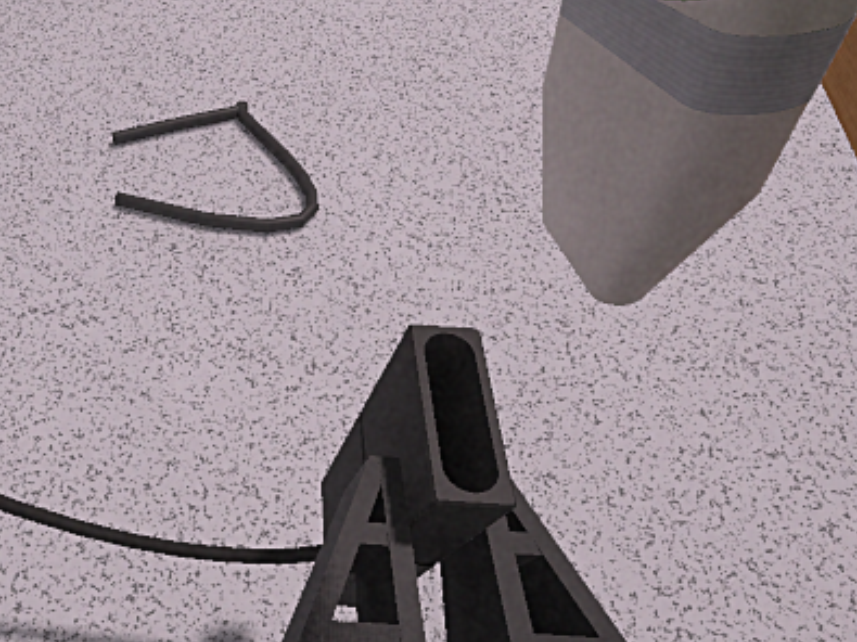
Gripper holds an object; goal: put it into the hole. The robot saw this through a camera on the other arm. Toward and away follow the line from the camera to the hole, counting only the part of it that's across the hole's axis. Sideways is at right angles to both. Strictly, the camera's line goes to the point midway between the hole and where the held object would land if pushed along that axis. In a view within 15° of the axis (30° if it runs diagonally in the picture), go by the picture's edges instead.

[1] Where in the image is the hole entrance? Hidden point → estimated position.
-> [459, 407]

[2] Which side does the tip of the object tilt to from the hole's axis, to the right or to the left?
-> Right

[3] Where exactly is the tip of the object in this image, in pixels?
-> [588, 253]

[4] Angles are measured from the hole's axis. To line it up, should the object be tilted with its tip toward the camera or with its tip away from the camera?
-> Tilt it 2° with its tip away from the camera.

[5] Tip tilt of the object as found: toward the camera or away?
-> As found, the tip is tilted 2° toward the camera.

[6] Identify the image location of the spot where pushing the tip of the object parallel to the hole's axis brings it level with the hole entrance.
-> [425, 449]

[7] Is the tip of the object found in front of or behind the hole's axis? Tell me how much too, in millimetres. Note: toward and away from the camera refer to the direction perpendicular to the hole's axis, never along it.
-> In front, 8.2 mm

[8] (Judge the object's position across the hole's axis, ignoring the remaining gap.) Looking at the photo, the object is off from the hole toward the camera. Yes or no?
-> Yes

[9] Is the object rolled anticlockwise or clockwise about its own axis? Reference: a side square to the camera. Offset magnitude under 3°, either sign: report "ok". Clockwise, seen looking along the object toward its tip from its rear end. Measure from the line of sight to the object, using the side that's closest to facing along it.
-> Anticlockwise
